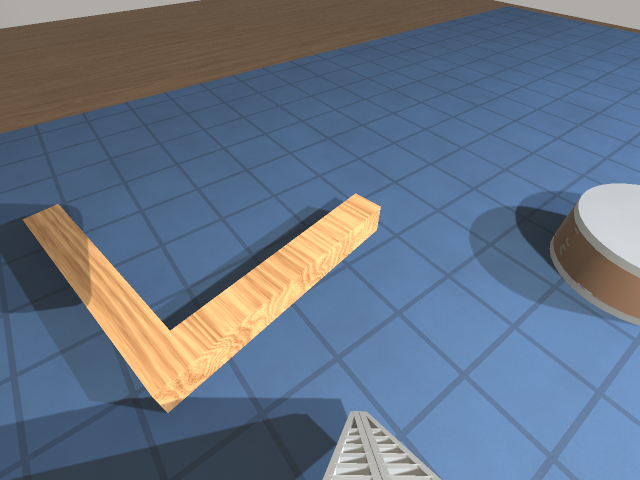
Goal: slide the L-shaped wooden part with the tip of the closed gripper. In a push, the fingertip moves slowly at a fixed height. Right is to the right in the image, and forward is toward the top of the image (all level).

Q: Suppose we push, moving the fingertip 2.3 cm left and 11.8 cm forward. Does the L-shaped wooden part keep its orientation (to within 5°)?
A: No
